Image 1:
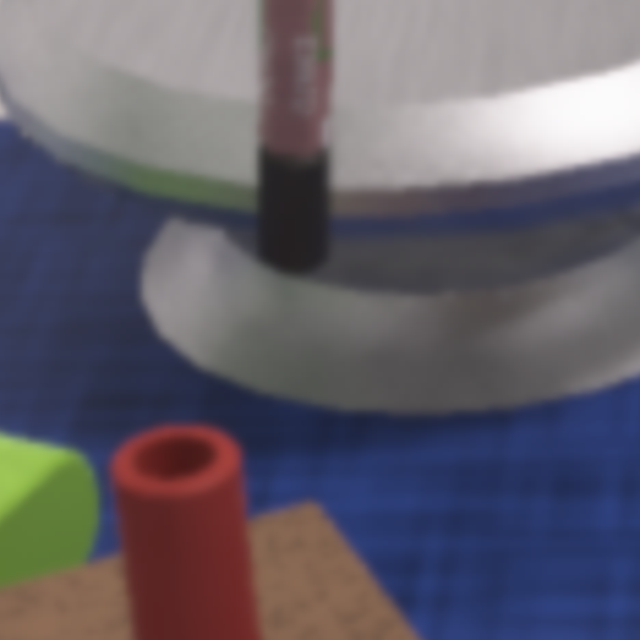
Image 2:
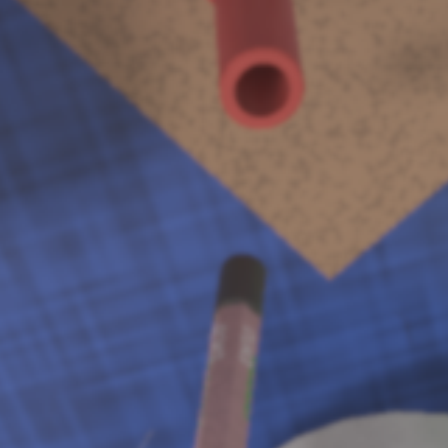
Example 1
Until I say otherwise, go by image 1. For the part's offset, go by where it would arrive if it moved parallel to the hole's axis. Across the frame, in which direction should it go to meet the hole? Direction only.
left
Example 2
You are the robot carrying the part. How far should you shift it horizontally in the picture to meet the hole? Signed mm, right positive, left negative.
-13.2 mm
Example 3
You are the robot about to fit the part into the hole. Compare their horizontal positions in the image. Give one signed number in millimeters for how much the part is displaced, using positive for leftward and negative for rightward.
-13.2 mm
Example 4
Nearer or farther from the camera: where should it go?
nearer
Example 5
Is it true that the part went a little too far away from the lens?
Yes
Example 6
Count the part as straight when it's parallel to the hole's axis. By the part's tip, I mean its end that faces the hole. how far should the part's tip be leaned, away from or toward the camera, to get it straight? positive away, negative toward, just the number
-3°
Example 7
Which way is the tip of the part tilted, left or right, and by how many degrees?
Left, 6 degrees
